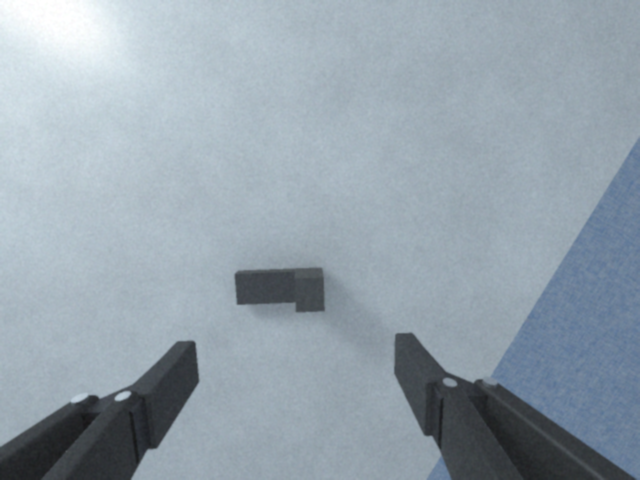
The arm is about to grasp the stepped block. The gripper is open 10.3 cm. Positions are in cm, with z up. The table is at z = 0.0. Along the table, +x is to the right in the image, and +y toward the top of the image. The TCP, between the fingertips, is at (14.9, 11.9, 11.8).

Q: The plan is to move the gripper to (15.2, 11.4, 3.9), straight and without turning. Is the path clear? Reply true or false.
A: true

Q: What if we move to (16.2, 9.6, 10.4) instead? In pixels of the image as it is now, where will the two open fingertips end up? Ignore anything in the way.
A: (233, 384) and (407, 376)

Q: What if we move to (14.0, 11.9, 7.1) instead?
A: (214, 321) and (360, 316)

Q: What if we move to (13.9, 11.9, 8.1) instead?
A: (207, 328) and (362, 322)

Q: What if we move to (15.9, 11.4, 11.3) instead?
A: (222, 365) and (410, 358)

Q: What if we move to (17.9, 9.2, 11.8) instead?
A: (258, 407) and (446, 399)

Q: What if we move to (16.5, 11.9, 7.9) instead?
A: (247, 326) and (399, 320)

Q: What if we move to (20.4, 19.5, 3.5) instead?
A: (306, 210) and (432, 207)

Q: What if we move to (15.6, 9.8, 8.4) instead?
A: (233, 359) and (387, 353)
